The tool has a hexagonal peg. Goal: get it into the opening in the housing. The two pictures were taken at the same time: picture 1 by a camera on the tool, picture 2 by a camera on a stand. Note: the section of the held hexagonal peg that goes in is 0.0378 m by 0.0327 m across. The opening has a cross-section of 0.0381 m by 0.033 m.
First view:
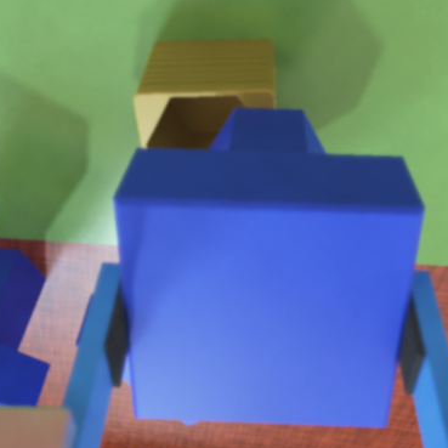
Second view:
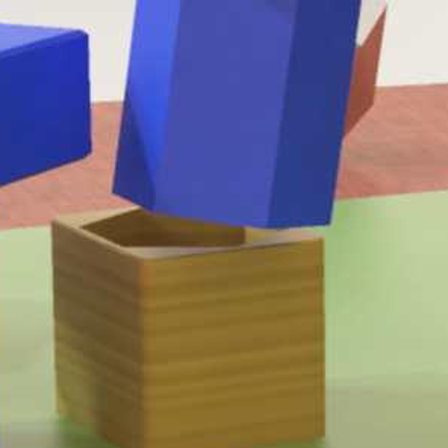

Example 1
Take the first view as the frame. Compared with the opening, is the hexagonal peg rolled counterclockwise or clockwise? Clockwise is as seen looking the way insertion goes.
clockwise

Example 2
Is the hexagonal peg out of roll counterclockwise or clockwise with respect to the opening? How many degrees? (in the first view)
clockwise, 3°

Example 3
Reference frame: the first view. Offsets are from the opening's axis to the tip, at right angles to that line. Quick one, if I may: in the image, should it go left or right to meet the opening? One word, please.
left

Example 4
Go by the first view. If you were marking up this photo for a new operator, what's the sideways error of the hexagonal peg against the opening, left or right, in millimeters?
Right, 17.8 mm

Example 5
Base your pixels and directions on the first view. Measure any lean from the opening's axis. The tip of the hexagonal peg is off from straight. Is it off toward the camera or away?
away

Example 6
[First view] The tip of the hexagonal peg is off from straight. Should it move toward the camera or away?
toward
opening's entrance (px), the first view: (208, 144)
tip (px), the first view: (267, 160)
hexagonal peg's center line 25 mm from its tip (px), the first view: (266, 203)
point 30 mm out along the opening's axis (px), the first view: (198, 207)
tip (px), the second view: (220, 209)
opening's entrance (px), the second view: (185, 226)
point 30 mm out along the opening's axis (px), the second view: (182, 57)
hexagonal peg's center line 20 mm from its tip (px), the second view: (236, 93)
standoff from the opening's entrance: 0.66 cm
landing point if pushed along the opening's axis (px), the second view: (221, 247)
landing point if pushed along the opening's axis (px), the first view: (267, 148)

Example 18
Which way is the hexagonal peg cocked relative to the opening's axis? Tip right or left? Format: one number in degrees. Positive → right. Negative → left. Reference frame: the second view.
-8

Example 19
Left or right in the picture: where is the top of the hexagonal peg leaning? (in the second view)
Right
